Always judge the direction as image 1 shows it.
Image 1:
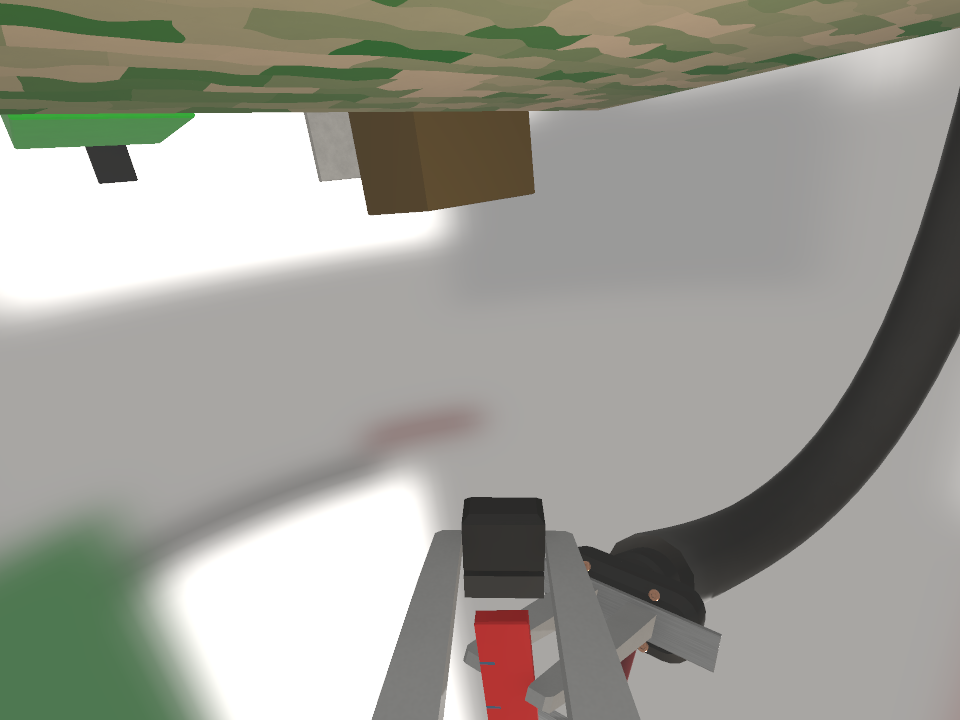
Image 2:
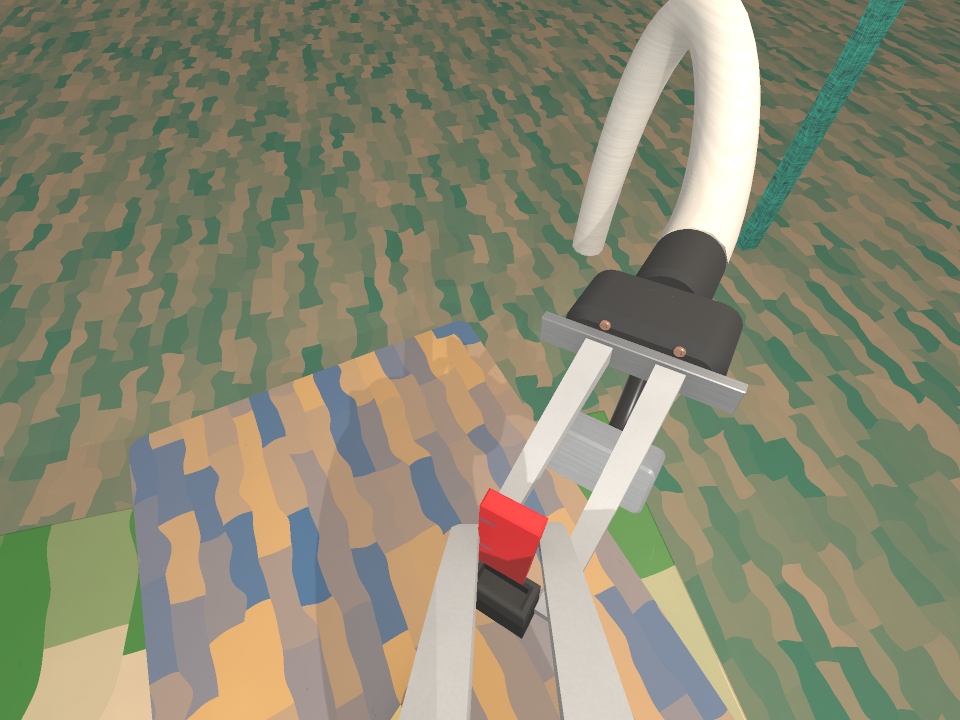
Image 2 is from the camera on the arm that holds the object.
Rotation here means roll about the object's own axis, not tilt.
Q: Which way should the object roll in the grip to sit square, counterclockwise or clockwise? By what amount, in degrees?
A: 28.4° clockwise
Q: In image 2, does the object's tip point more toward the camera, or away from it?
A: Away
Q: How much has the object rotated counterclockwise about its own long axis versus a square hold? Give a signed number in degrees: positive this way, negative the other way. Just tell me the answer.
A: 28.4
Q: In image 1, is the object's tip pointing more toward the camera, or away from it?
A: Toward
